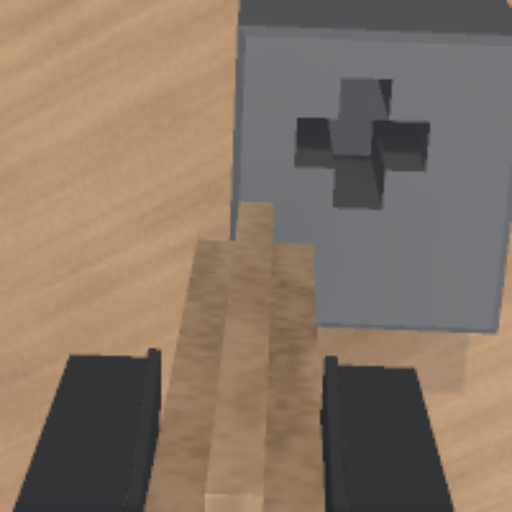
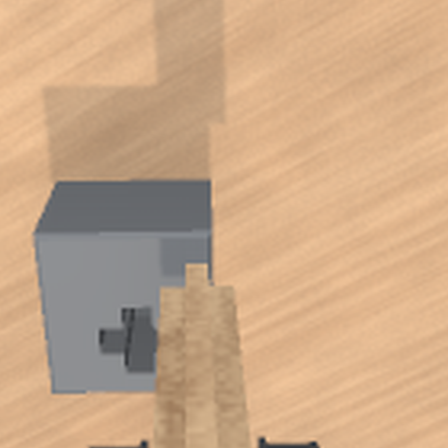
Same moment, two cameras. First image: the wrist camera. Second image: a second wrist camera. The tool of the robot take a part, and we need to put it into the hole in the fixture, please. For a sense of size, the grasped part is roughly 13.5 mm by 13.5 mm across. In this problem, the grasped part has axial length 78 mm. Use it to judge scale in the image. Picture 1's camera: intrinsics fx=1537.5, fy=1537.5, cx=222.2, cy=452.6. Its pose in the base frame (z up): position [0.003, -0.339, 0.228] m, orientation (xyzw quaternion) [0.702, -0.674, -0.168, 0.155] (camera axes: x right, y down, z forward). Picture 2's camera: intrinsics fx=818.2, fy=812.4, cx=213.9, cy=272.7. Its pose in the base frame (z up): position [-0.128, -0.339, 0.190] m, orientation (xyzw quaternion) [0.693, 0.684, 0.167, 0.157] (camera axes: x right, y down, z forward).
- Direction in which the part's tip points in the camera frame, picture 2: [-0.03, -0.48, 0.88]
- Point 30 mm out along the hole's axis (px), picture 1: x=378, y=225
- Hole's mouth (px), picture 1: x=361, y=144
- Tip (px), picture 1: x=254, y=258
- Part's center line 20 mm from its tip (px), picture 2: x=199, y=357
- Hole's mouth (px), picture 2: x=138, y=341
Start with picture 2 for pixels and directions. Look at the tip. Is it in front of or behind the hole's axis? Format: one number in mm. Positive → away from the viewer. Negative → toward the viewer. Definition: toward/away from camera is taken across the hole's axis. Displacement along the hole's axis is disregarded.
-14
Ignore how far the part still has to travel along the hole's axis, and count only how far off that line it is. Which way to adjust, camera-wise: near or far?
Far.
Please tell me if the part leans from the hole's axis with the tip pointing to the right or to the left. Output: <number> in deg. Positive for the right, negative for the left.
-1.0
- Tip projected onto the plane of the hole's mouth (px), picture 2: x=197, y=283
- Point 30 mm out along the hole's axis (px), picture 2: x=126, y=435
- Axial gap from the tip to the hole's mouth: 5 mm
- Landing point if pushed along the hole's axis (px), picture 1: x=254, y=244
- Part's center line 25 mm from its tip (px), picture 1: x=249, y=330
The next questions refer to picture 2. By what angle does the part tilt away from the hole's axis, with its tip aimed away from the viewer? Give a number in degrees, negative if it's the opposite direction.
-2.1
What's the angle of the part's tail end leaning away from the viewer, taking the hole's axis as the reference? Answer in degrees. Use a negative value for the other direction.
2.1
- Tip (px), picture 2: x=197, y=295
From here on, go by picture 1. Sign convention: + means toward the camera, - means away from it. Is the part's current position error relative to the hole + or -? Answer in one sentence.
The error is -.
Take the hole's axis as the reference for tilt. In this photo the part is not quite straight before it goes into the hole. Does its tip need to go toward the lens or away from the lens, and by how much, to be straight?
Toward the lens, 2.3°
